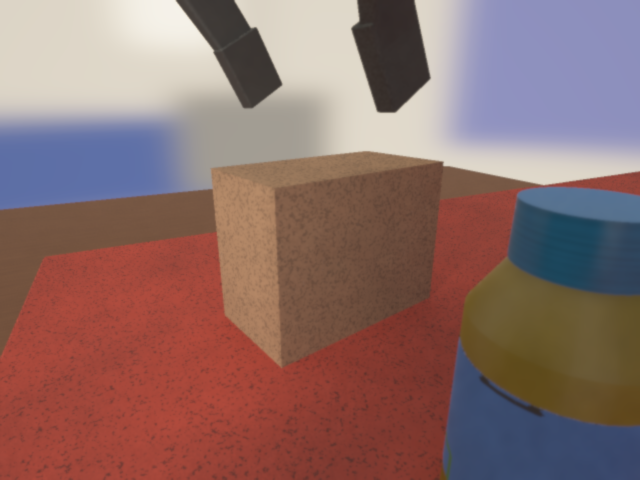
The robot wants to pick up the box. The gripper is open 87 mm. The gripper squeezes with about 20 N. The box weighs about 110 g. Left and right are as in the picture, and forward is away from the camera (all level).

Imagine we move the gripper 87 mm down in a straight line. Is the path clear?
Yes
